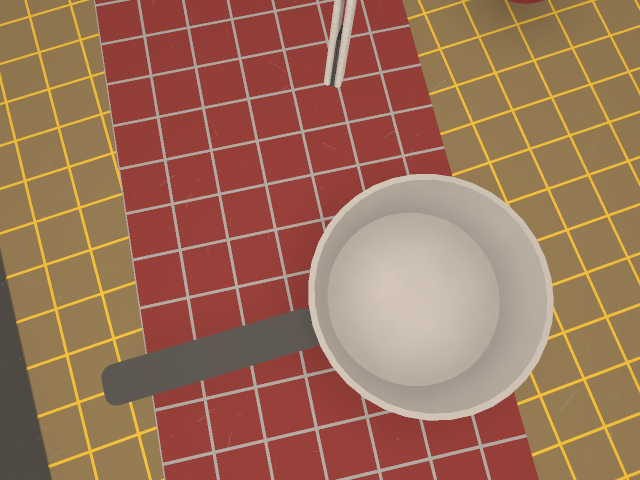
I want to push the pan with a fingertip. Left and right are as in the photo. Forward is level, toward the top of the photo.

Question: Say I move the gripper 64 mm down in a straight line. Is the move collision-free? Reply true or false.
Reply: true
